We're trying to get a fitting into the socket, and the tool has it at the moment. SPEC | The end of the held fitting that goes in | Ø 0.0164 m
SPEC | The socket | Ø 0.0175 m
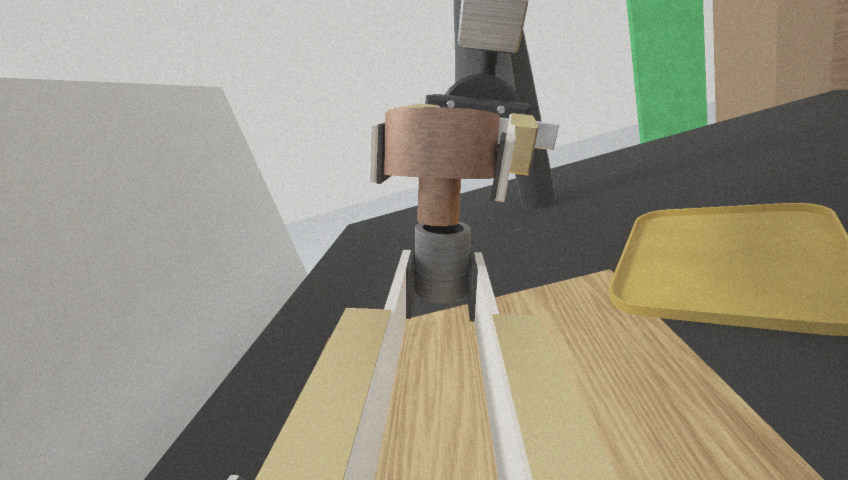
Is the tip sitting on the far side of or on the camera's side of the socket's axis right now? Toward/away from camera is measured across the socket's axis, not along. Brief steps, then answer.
Tip at (438, 222), socket at (443, 227)
Gap along the axis ≈ 5.1 mm
Pushed straight in, it lands at (437, 234)
Its miss has a component of 7.4 px towards the camera
Scale that way ≈ 0.8 px/mm
Offset = 7.4 / 0.8 = 9.2 mm
=> Camera's side
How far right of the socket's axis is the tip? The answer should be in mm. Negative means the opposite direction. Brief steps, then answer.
Tip at (438, 222), socket at (443, 227)
Gap along the axis ≈ 5.1 mm
Pushed straight in, it lands at (437, 234)
Its miss has a component of 5.1 px left
Scale that way ≈ 2.44 px/mm
Offset = 5.1 / 2.44 = 2.1 mm
=> -2.1
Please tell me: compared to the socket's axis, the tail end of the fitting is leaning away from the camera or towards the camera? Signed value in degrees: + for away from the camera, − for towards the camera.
9
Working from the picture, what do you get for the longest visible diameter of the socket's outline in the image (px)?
41 px
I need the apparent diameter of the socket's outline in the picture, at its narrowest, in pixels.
13 px
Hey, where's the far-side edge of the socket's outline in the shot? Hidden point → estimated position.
(443, 221)
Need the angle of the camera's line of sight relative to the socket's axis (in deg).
71°
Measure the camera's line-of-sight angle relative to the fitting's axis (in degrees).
81°
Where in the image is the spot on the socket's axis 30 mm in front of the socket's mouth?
(445, 155)
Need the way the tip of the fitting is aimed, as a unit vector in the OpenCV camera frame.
[-0.03, 0.98, 0.20]
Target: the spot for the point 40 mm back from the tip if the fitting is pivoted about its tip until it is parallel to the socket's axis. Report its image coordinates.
(441, 115)
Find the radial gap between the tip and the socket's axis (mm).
9.5 mm
